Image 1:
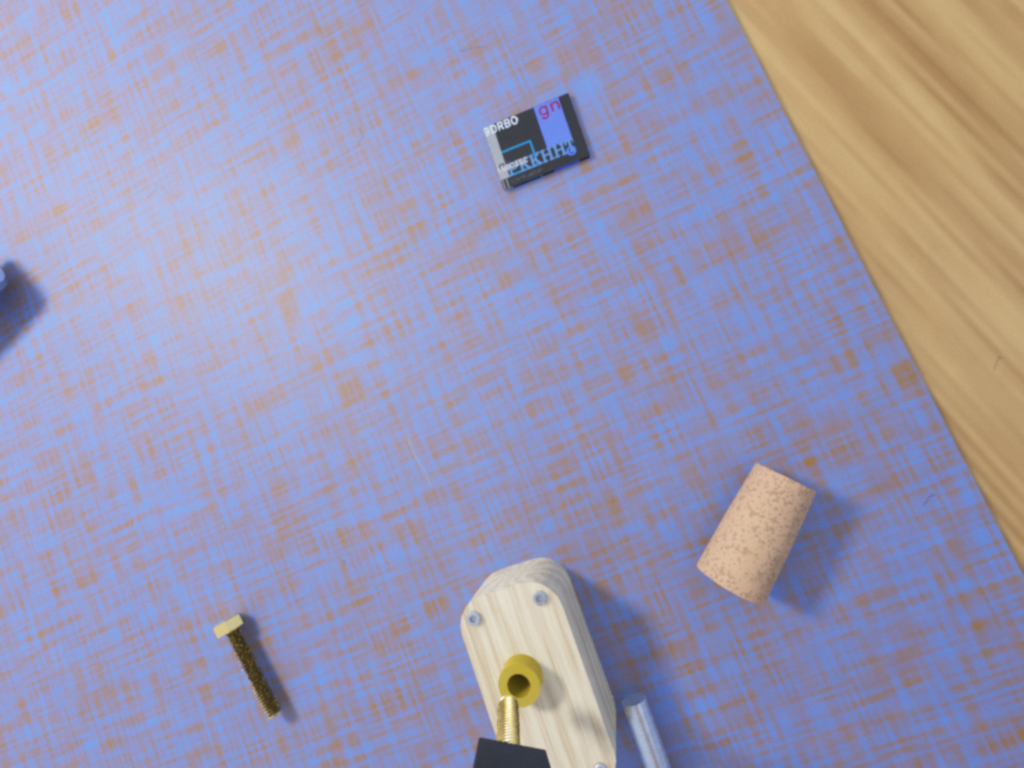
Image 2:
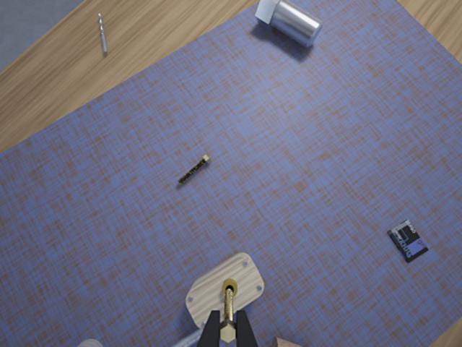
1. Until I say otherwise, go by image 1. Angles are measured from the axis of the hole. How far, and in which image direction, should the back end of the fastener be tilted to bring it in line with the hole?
10° to the left
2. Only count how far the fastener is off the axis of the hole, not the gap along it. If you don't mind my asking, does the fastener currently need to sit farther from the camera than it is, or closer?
closer
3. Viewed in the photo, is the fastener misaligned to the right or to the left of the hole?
Left
